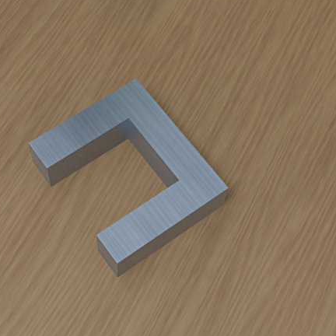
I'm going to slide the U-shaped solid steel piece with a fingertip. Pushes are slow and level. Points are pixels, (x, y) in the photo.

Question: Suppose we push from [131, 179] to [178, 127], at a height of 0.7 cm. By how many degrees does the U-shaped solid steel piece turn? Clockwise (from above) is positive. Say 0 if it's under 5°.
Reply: 0
